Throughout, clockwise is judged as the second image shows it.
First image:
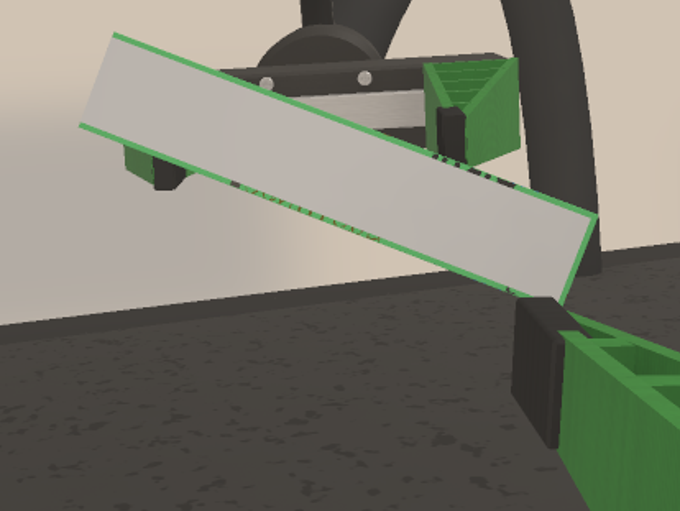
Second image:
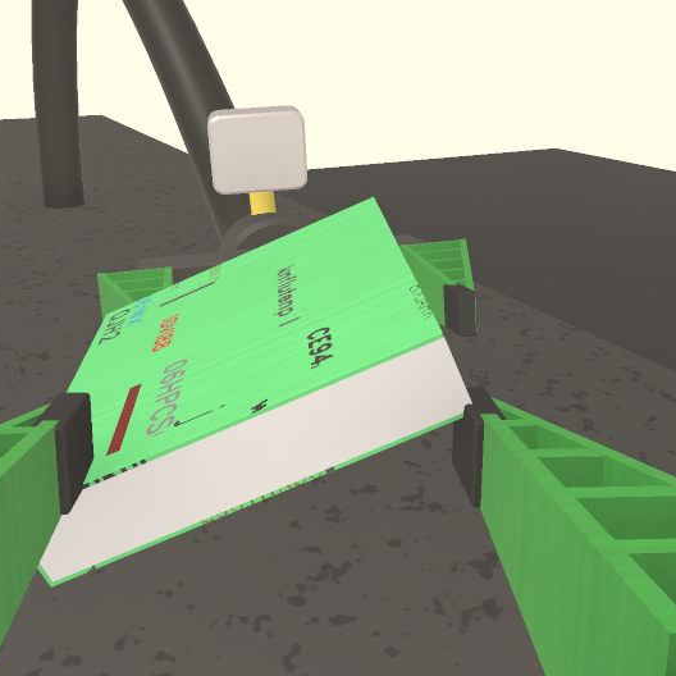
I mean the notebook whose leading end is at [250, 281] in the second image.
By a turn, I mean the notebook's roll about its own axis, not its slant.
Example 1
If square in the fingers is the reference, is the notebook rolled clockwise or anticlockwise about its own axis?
anticlockwise

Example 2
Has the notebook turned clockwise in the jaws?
no
